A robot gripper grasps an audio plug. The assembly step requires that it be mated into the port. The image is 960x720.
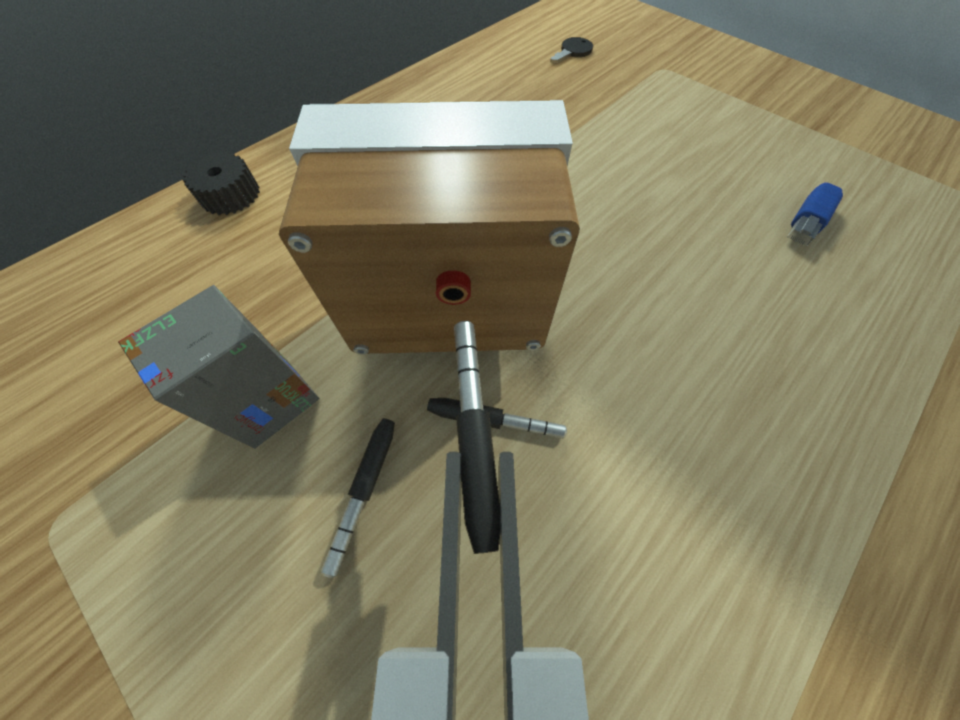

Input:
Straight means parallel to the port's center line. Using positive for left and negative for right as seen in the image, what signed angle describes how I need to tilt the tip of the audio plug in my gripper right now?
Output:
-4°
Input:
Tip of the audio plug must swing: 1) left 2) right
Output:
2
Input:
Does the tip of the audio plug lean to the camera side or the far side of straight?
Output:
It leans to the camera side, by 3°.
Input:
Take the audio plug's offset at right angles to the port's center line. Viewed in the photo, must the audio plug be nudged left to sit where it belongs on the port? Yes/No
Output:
Yes
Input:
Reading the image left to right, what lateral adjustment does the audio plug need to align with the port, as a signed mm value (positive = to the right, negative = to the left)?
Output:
-3 mm
